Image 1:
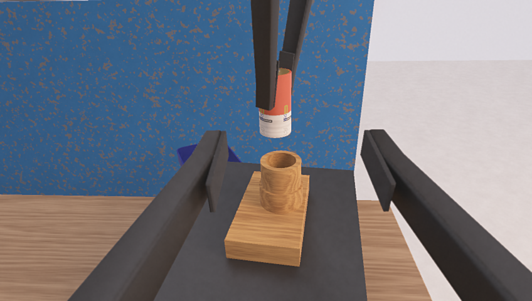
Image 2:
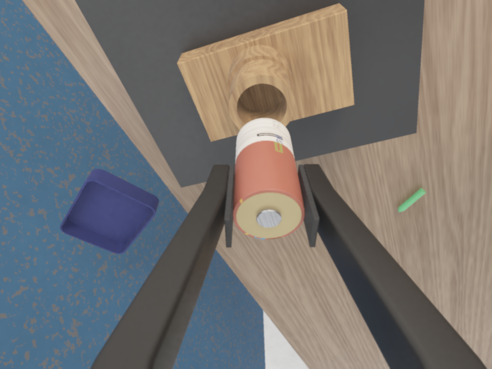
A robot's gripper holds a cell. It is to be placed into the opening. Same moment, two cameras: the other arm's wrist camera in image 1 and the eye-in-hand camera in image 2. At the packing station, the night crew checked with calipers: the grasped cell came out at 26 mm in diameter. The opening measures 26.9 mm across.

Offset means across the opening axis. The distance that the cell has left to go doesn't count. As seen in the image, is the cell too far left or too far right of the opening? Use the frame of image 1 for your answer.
Too far left

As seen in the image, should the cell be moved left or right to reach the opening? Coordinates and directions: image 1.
Right

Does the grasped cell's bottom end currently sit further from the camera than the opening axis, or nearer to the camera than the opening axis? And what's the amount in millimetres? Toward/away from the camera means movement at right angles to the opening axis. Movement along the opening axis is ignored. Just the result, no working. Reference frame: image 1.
further, 2 mm

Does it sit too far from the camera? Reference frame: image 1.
Yes.
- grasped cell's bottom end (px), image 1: (275, 131)
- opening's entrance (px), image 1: (280, 160)
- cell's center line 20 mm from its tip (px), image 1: (274, 108)
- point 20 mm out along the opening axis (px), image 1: (280, 139)
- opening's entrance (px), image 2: (261, 107)
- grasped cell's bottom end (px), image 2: (263, 141)
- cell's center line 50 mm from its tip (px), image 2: (268, 216)
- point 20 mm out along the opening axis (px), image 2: (263, 126)
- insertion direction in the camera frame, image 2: [0.00, -0.64, 0.77]
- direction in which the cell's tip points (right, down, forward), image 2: [0.00, -0.64, 0.77]
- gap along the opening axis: 26 mm
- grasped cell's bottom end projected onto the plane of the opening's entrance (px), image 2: (261, 115)
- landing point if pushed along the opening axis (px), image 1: (275, 159)

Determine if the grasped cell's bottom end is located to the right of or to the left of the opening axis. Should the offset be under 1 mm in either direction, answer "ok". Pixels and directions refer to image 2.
ok

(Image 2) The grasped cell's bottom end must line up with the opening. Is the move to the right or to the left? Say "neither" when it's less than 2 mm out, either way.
neither
